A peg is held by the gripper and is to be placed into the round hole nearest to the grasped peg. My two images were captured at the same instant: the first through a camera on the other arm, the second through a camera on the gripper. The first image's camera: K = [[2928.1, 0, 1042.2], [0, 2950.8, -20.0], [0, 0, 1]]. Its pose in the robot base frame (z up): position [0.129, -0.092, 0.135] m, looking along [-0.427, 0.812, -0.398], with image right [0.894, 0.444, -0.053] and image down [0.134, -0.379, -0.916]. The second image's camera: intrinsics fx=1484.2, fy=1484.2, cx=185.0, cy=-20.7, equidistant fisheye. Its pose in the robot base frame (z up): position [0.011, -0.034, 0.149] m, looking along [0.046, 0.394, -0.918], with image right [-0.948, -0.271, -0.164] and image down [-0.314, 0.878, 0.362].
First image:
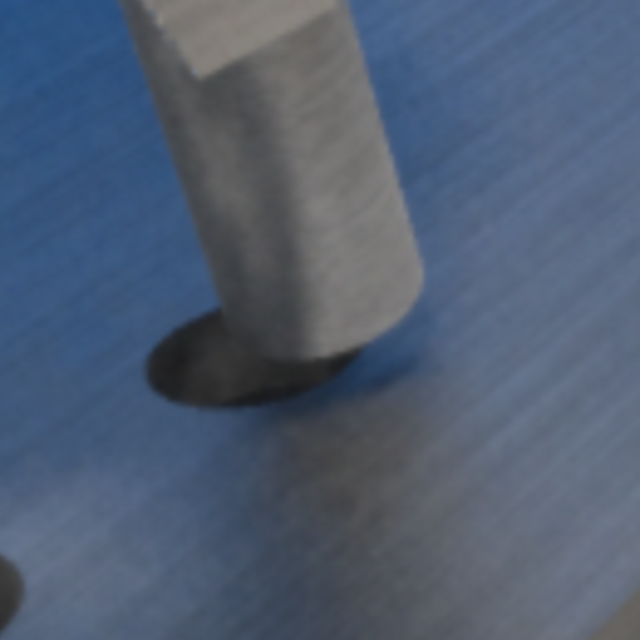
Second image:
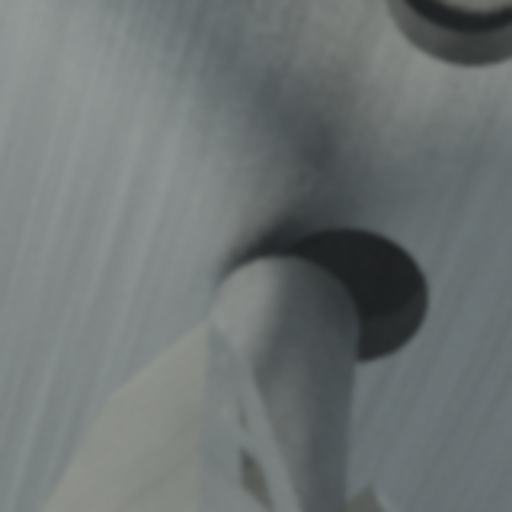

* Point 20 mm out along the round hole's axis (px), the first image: (210, 97)
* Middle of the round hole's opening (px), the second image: (347, 297)
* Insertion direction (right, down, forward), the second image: [0.16, -0.36, 0.92]

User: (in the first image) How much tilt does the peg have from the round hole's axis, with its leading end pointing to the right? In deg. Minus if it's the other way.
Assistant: 6
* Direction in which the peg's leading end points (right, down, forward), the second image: [0.14, -0.20, 0.97]
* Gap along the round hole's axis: 4 mm

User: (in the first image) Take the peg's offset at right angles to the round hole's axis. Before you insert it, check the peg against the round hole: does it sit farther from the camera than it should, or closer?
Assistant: Closer

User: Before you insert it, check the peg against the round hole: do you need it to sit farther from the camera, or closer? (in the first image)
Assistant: Farther
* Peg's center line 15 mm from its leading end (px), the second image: (270, 399)
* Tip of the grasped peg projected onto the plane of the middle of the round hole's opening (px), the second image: (288, 299)

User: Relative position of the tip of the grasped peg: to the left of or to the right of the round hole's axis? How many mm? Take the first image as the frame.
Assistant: Right, 5 mm

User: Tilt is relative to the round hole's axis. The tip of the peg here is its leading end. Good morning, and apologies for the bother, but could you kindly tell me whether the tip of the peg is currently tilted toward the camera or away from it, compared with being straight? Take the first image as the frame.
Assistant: Away

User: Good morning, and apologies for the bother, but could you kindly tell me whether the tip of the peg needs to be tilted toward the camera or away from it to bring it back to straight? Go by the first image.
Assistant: Toward
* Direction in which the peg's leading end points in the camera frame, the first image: [0.11, 0.83, 0.54]
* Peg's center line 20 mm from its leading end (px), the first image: (254, 62)
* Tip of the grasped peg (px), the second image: (283, 325)
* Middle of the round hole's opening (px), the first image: (256, 350)
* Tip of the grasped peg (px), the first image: (325, 295)
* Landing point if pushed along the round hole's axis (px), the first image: (334, 348)

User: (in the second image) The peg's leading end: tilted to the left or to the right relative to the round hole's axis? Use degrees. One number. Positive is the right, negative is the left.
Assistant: -1

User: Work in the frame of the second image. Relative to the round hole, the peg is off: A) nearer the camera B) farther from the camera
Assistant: B

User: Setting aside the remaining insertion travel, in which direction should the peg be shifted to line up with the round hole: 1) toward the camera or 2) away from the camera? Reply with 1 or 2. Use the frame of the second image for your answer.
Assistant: 1
